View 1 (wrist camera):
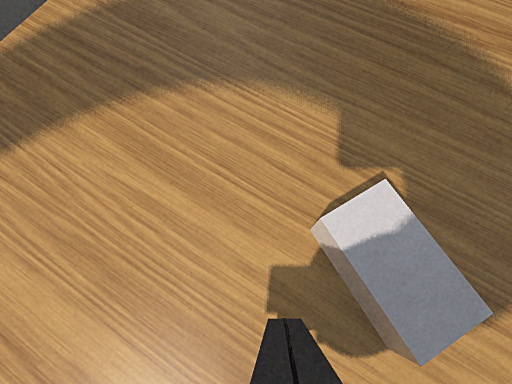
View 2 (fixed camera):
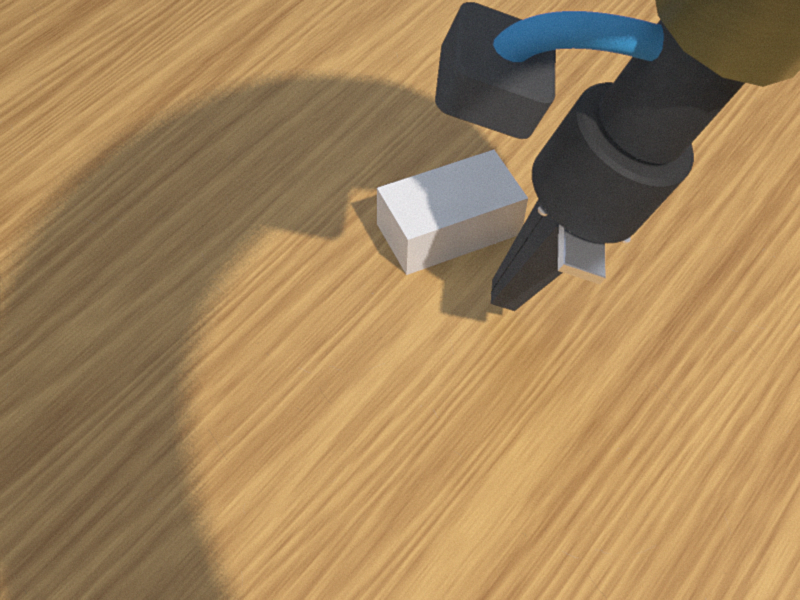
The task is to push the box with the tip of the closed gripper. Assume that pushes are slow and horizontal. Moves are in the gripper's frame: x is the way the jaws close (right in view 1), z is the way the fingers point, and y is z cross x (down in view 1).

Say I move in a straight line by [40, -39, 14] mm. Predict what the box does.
It slides, and turns clockwise by about 30° (seen from above).
